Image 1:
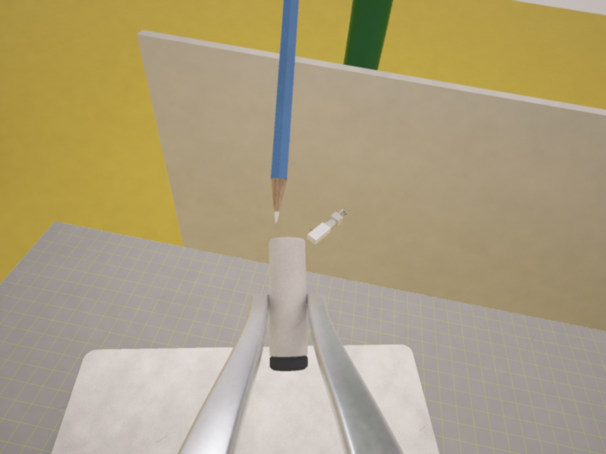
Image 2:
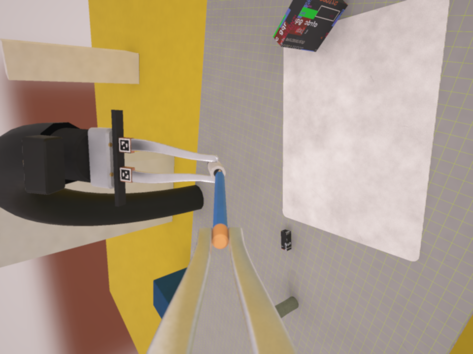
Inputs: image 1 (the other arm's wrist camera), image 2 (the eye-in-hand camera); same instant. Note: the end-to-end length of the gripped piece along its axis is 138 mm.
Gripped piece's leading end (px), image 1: [275, 222]
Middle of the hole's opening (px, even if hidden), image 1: [287, 240]
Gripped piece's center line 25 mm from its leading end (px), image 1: [279, 164]
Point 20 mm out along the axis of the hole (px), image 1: [286, 194]
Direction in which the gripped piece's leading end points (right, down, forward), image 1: [-0.06, 0.99, -0.14]
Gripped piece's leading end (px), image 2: [219, 170]
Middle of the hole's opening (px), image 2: [218, 173]
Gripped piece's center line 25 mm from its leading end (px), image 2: [219, 177]
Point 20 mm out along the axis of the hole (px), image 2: [220, 177]
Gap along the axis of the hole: 7.7 mm
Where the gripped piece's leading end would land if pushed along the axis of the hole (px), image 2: [218, 168]
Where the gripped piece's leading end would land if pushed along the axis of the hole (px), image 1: [276, 241]
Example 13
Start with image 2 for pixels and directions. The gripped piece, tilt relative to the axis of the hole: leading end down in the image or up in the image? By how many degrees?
4° up
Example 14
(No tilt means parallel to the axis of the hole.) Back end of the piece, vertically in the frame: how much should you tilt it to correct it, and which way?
4°, up
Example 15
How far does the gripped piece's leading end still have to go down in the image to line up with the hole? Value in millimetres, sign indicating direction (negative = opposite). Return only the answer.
4.5
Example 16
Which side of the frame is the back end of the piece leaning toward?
Left
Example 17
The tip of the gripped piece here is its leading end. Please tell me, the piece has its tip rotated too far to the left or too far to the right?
Too far to the right.
